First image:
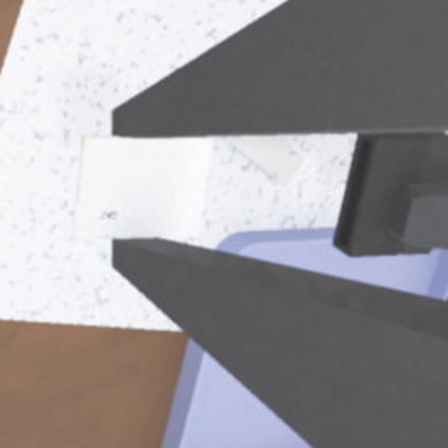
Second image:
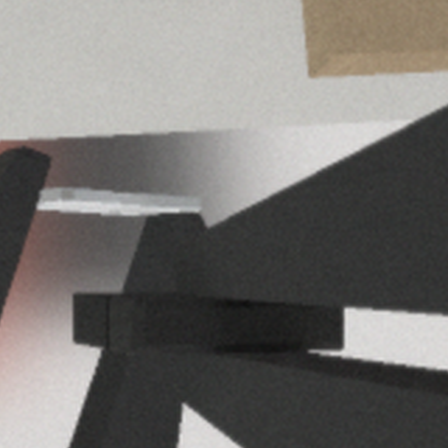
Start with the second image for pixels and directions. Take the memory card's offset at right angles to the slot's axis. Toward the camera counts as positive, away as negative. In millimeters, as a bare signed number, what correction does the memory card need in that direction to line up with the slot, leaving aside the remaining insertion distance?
5.0
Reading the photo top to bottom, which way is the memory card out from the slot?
Toward the top
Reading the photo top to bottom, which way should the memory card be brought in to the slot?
Toward the bottom
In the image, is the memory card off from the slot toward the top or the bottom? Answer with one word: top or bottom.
top
